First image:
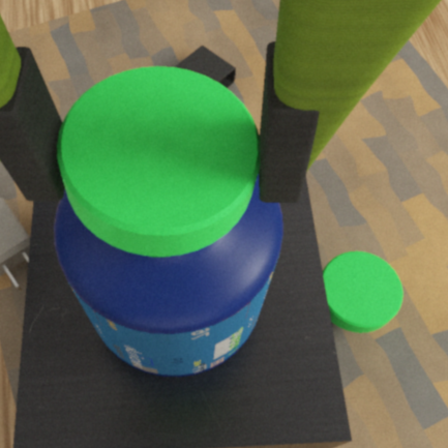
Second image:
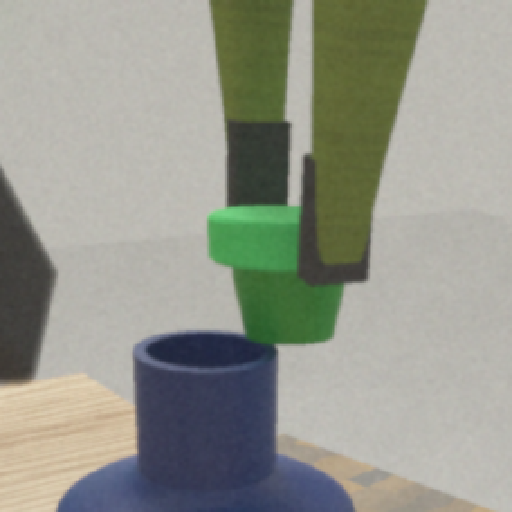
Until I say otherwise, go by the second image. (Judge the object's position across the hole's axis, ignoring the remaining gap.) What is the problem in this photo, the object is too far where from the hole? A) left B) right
B
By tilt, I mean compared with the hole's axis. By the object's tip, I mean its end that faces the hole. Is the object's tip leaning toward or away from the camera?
It's leaning toward the camera.
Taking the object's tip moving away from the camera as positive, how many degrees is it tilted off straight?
-4°
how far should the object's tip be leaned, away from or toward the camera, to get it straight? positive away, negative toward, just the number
+4°
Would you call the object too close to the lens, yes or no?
No
